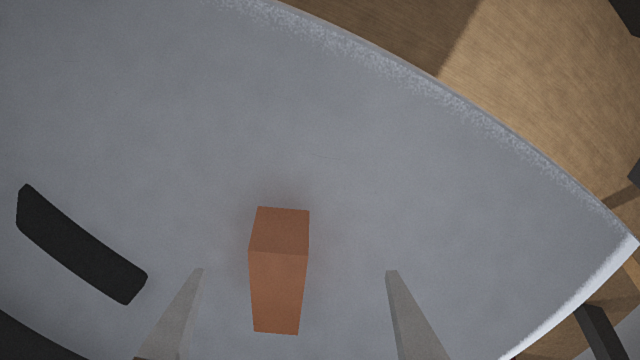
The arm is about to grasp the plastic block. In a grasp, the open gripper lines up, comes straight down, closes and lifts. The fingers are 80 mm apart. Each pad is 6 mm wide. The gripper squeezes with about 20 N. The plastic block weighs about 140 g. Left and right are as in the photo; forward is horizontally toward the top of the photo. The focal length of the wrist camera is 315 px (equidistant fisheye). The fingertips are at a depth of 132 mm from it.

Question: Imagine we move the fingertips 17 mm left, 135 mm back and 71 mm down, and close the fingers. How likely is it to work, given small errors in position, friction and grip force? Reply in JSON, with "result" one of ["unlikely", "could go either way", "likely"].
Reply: {"result": "unlikely"}
